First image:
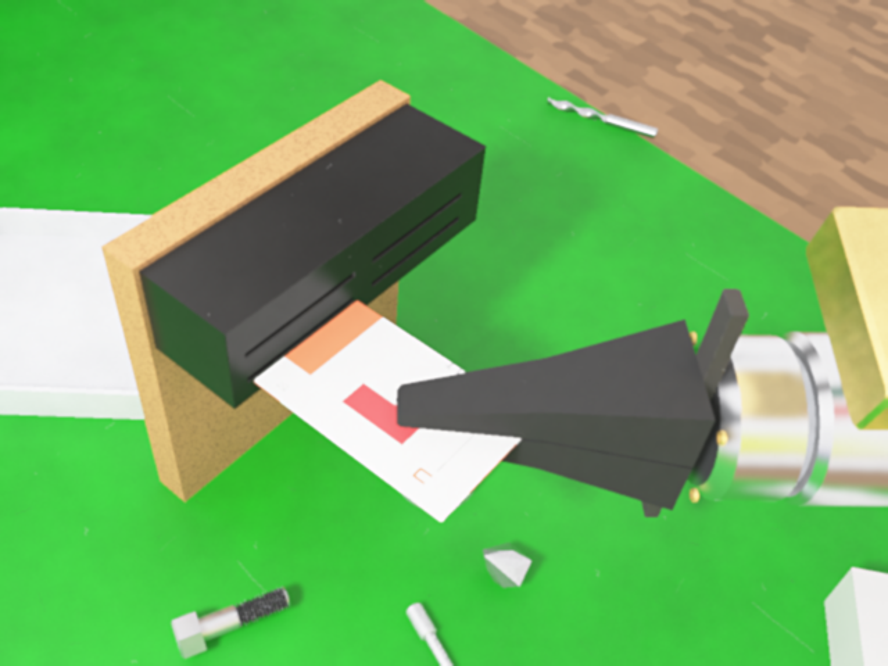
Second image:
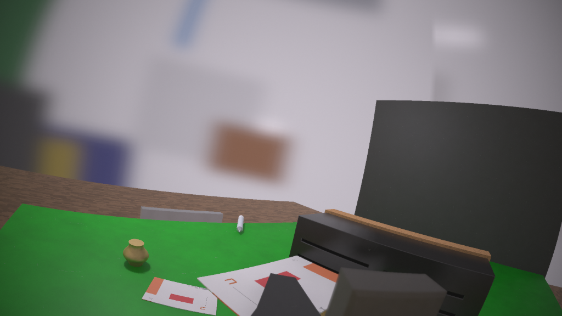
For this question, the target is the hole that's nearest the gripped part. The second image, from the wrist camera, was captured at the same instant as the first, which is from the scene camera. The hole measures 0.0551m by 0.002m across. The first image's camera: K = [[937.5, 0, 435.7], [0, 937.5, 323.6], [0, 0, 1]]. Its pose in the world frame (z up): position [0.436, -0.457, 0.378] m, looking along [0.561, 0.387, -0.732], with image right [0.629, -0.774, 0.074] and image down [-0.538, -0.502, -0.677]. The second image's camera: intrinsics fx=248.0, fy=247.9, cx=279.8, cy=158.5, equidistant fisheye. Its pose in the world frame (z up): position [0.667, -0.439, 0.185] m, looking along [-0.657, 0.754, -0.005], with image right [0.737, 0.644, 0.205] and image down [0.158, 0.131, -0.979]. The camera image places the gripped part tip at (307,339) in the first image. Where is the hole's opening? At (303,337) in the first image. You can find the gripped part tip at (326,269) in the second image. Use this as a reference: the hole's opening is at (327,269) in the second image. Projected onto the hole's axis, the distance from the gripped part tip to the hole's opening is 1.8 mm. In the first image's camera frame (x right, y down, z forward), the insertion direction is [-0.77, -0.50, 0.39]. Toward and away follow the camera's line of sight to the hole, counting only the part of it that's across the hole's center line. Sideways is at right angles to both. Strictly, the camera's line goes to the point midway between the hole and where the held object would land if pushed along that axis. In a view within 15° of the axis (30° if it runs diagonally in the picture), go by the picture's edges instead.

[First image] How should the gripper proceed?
It's lined up and straight, so slide it straight in.
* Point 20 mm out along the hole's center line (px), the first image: (343,365)
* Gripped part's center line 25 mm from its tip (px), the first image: (357,374)
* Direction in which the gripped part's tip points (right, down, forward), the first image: [-0.77, -0.50, 0.39]
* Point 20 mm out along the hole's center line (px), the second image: (312,276)
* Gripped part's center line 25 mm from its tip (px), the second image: (306,278)
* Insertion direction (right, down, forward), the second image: [0.64, 0.13, 0.75]
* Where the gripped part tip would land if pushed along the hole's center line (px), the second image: (328,269)
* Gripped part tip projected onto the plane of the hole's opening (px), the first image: (304,337)
